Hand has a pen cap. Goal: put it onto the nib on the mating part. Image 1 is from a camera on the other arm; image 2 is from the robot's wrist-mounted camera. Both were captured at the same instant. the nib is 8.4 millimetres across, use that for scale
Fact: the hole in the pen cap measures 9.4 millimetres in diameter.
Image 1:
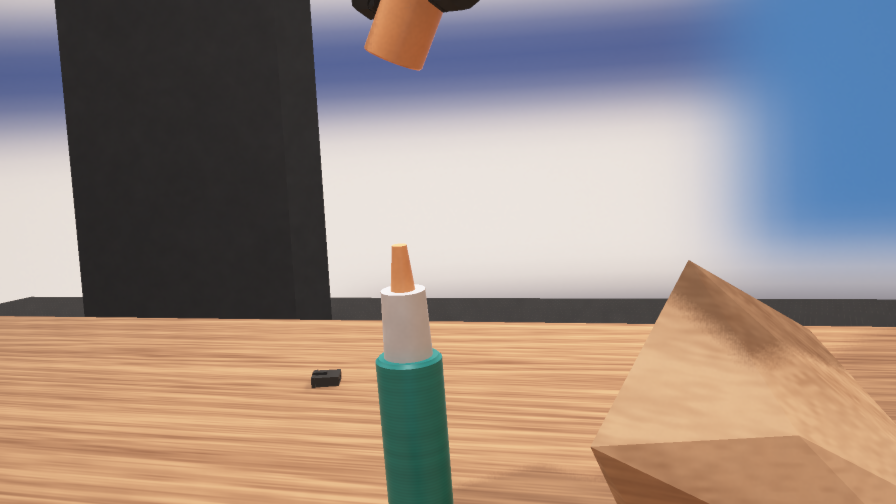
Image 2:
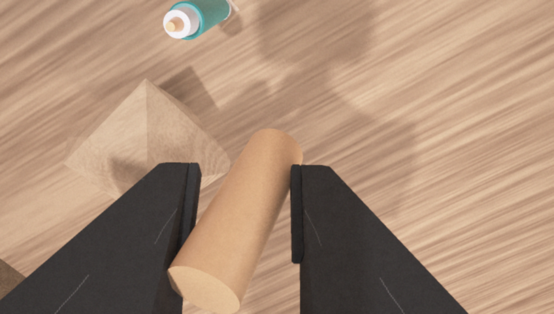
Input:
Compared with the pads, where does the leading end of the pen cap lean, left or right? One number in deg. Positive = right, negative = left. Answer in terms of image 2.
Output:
19
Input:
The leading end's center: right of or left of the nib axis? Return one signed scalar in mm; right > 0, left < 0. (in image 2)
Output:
27.3
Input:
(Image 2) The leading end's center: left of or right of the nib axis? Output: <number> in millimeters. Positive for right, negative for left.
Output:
27.3
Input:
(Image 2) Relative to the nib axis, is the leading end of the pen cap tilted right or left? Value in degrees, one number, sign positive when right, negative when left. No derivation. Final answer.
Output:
20
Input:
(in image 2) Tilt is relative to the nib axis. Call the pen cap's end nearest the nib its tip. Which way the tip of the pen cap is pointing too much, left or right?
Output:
It points too much to the right.
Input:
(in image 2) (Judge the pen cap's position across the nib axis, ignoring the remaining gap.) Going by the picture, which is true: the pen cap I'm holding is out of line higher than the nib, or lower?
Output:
lower
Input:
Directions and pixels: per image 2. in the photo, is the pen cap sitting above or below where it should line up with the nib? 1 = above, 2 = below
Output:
2
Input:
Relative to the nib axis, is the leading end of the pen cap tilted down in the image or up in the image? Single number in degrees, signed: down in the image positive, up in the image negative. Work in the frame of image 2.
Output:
-16
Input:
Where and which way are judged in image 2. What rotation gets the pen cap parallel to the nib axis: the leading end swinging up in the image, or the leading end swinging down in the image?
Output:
Down
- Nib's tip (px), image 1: [399, 245]
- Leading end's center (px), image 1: [392, 59]
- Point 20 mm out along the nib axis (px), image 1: [389, 125]
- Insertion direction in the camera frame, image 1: [0.07, 0.98, 0.21]
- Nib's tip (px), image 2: [170, 27]
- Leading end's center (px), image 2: [276, 150]
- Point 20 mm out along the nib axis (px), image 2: [146, 35]
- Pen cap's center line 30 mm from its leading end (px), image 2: [214, 268]
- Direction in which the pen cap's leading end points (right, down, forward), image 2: [0.32, -0.63, 0.71]
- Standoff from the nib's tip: 29.8 mm
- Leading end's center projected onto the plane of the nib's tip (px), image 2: [274, 109]
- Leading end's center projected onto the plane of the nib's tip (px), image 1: [405, 208]
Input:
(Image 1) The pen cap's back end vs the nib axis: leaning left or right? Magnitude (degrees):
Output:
Right, 25°
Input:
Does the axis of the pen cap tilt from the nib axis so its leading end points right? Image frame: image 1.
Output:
No
